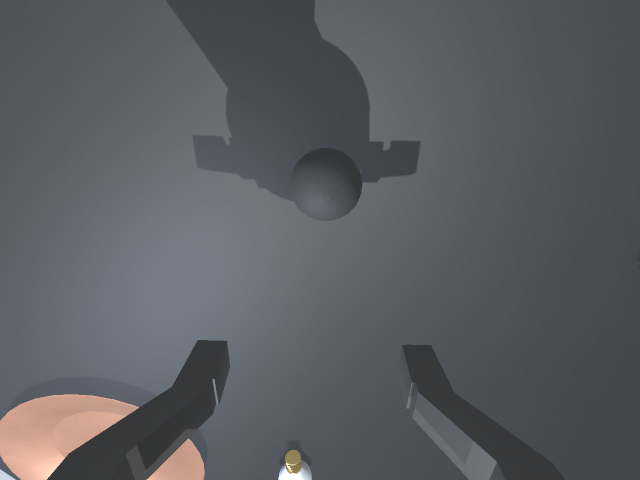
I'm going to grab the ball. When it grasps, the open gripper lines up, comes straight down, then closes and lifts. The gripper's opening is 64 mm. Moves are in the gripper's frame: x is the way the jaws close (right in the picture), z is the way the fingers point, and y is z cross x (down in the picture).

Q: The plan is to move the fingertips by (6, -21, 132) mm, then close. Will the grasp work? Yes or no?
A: Yes

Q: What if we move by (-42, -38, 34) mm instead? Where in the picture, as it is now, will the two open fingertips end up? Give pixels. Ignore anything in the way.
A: (135, 219) and (293, 223)

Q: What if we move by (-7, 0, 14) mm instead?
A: (218, 328) and (375, 331)

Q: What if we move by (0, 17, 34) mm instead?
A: (248, 327) and (381, 330)

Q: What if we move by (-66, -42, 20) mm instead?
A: (49, 225) and (224, 229)

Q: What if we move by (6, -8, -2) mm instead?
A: (243, 341) and (420, 345)

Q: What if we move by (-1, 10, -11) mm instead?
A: (221, 397) and (399, 401)

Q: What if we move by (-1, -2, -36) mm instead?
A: (198, 442) and (421, 446)

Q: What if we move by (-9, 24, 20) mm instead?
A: (222, 360) and (364, 363)
